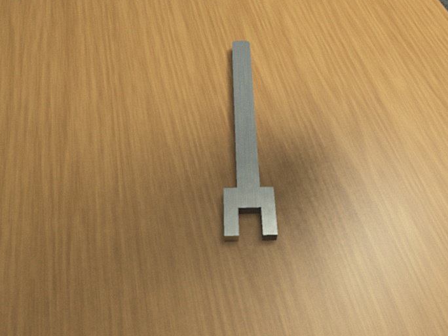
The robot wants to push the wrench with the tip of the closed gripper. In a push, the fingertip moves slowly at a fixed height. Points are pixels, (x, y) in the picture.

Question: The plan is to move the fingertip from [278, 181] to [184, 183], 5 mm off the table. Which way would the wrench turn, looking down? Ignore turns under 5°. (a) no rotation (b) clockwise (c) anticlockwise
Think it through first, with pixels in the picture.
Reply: In the picture, it goes mostly left.
The center of mass is at [245, 135].
The push's line passes below the center of mass.
Pushing left, below the center of mass, turns it clockwise.
Answer: b
